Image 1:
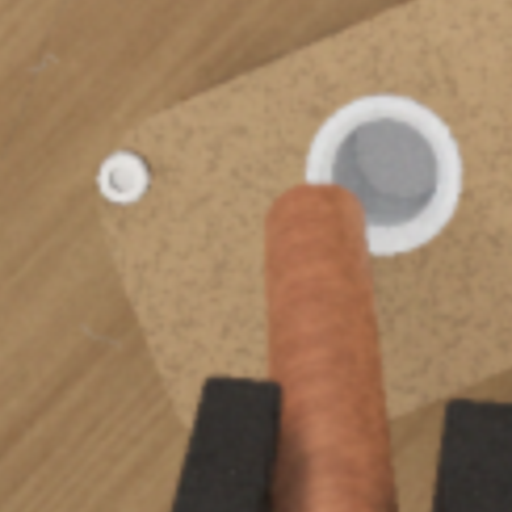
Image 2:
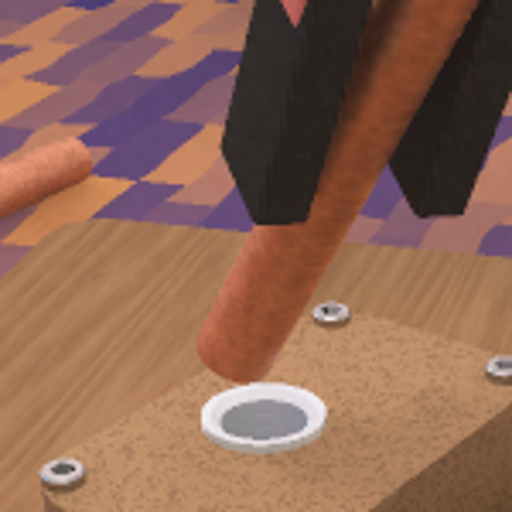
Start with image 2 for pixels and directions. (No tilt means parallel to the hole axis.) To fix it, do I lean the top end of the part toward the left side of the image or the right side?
Left side
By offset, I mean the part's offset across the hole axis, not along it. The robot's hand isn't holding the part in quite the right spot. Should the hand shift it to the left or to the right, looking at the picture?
It should shift it to the right.
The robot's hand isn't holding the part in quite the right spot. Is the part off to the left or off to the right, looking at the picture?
It's off to the left.
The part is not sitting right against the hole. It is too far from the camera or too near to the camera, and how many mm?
Too near to the camera, by 5.1 mm.
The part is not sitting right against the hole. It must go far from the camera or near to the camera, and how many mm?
Far from the camera, by 5.1 mm.
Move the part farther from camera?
Yes
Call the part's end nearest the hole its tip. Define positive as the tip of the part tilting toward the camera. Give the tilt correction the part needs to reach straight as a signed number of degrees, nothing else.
19
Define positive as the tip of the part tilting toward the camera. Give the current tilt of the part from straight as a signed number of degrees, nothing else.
-19
